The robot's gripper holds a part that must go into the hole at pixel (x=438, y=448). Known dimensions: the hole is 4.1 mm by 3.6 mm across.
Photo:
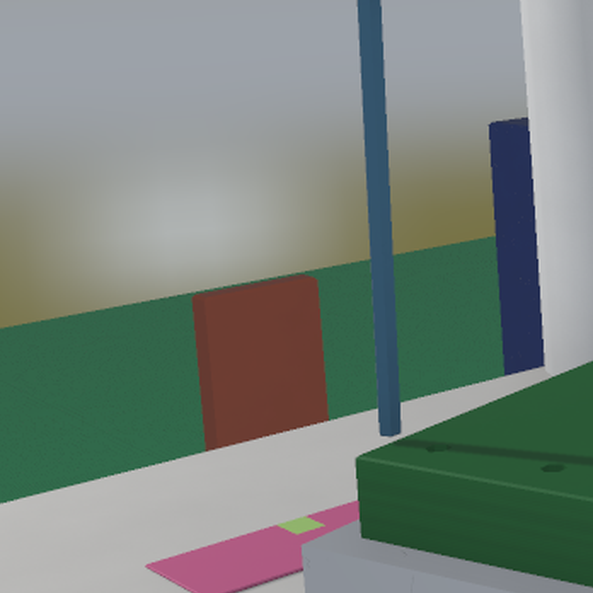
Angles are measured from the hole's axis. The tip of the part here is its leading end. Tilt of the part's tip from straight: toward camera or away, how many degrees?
Away, 7°

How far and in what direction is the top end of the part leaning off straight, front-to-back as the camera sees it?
7° toward the camera

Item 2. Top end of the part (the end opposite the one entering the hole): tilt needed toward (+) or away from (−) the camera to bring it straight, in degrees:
-7°

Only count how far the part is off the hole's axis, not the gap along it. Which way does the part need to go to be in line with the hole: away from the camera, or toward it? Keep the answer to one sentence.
It needs to go toward the camera.

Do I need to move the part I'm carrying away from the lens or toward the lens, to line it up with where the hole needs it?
I need to move it toward the lens.

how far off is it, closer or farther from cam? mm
farther, 5.9 mm

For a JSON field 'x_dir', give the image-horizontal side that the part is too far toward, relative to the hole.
left

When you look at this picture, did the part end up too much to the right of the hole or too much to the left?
left

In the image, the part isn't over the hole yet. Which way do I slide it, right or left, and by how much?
Right, 7.0 mm
